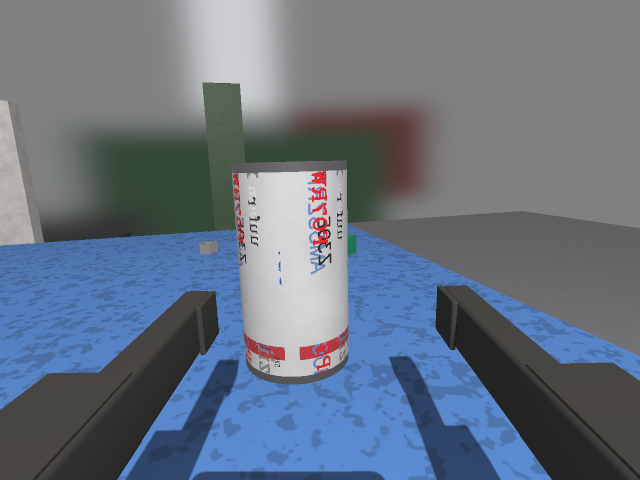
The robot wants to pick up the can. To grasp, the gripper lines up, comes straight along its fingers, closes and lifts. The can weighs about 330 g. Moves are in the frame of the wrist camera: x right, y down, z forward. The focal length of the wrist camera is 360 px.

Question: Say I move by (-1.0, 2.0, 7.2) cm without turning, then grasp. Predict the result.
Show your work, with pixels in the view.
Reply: Open fingertips: (234, 321) and (381, 318)
Their height above the table: 2.7 cm
Way in: clear.
The fingers overlap it by 2.6 cm from their tips.
Width at the pads: 6.3 cm
Once gripped, the pads press on it about 20° from head-on.
Weight: about 330 g
Center of mass: (293, 263)
The pads can hold that.
Answer: It's held firmly, and lifts cleanly.

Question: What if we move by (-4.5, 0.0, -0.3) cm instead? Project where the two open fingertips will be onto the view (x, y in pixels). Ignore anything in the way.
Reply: (104, 313) and (327, 308)

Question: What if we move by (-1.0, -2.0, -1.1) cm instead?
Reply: (184, 266) and (419, 260)

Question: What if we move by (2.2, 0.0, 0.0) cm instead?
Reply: (269, 311) and (487, 307)

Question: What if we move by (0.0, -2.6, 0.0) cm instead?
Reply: (217, 249) and (435, 244)

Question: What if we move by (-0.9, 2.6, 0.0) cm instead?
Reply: (196, 374) and (414, 369)

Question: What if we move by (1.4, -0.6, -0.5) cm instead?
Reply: (248, 299) and (474, 294)

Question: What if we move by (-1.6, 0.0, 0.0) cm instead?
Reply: (178, 311) and (396, 307)
